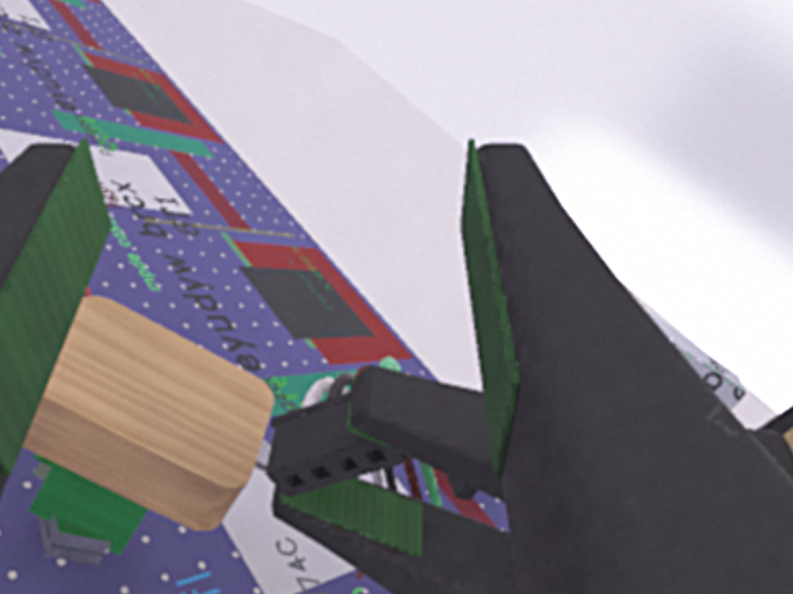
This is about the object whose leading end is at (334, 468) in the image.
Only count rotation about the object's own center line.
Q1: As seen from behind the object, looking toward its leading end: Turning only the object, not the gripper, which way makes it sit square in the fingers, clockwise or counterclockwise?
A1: Clockwise

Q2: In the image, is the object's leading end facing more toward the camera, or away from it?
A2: Toward

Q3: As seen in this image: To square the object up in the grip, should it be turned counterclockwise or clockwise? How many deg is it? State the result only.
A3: 31° counterclockwise

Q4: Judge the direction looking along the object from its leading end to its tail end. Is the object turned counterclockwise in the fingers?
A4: No

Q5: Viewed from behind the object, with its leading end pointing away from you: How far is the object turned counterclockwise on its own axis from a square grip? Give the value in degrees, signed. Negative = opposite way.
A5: 31
